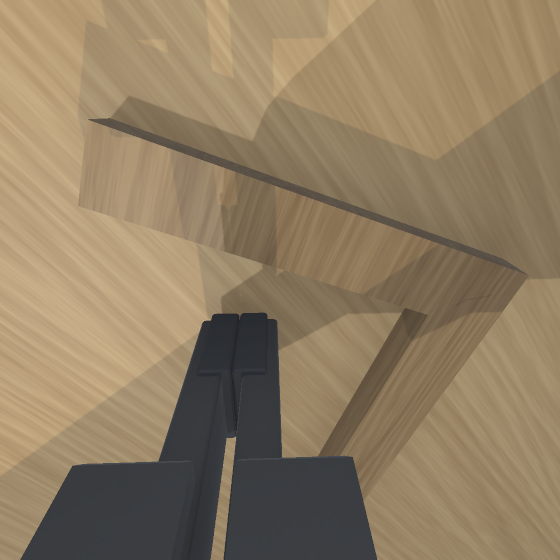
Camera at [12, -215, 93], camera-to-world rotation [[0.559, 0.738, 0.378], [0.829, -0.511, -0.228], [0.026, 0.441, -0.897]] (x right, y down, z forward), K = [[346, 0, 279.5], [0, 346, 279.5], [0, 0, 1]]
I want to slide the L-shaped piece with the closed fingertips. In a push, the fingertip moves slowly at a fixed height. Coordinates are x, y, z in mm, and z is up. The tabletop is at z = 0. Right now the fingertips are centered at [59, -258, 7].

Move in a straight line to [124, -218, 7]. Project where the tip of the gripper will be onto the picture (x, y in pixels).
[448, 412]

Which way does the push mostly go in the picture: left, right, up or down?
right

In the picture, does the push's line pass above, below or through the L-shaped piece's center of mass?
Through it

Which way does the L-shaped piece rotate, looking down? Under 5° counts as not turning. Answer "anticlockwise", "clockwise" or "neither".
neither
